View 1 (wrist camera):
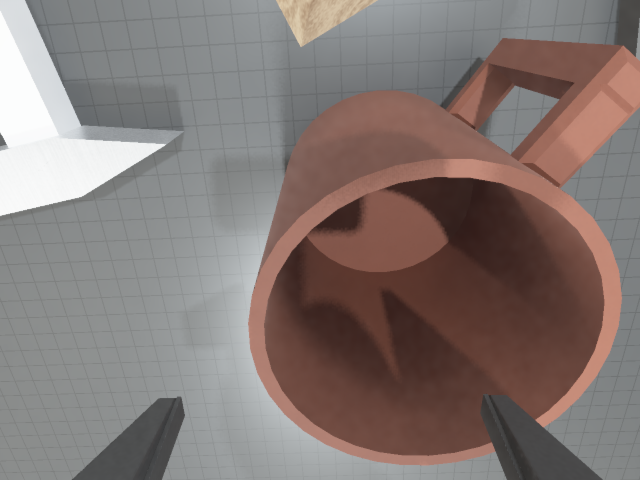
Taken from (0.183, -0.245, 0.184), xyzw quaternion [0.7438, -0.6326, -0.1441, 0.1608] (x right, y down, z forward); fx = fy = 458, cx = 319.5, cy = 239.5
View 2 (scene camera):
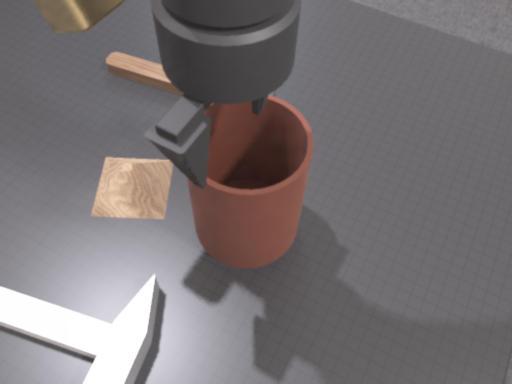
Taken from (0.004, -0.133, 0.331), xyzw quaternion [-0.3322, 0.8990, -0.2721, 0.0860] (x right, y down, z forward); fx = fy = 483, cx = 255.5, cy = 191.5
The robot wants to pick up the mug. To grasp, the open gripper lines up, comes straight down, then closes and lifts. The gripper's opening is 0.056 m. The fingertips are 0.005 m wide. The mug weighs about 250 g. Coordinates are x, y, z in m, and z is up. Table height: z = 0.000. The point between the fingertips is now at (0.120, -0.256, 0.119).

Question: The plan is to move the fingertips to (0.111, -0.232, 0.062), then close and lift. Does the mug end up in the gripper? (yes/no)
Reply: yes

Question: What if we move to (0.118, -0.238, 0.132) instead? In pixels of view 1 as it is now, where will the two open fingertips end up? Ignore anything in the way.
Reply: (42, 466) and (390, 464)

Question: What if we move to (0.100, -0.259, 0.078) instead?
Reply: (231, 352) and (426, 349)

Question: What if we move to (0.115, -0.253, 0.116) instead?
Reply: (169, 415) and (453, 412)

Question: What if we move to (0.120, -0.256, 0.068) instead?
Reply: (232, 274) and (426, 271)

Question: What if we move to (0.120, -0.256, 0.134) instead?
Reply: (156, 478) and (511, 476)

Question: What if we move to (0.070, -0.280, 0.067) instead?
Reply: (292, 409) and (457, 408)

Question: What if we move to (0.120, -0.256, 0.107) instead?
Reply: (198, 365) and (464, 362)
